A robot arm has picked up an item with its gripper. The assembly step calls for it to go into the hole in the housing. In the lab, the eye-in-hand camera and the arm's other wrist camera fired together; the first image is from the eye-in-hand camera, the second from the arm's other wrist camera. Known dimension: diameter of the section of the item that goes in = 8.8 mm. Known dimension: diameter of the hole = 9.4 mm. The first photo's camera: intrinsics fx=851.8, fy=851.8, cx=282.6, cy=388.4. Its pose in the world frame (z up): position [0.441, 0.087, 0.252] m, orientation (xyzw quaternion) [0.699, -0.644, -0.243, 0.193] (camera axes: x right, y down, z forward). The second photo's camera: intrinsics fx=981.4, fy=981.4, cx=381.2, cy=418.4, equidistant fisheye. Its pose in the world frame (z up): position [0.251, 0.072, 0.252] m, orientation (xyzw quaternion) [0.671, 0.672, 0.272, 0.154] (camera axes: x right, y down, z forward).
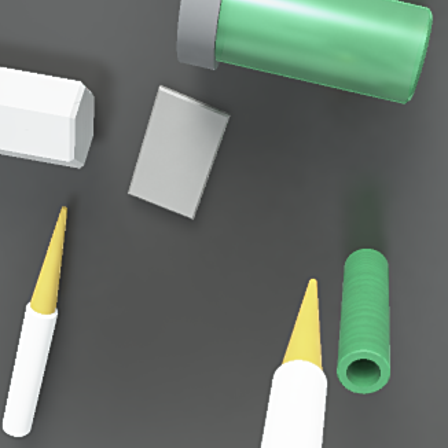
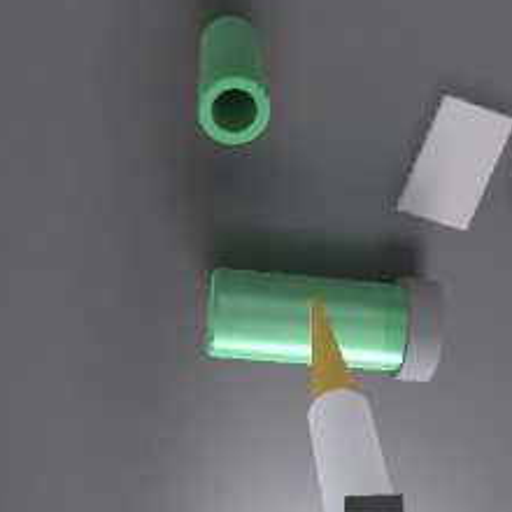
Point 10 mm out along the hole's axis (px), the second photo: [235, 125]
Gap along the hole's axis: 17 mm
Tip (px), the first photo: [313, 282]
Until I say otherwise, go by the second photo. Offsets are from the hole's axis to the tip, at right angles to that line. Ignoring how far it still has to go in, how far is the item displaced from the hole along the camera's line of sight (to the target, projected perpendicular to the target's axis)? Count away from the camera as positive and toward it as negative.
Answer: +37 mm
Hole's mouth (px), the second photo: [234, 110]
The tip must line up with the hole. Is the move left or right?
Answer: Left
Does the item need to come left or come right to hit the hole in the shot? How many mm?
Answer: Left, 10 mm
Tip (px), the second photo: [314, 301]
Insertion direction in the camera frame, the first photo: [0.09, -0.58, 0.81]
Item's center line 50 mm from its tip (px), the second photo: [346, 448]
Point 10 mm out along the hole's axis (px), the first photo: [362, 394]
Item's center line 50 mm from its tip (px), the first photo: [296, 412]
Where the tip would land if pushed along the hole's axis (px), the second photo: [307, 265]
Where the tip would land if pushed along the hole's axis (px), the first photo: [317, 250]
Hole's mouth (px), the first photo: [363, 373]
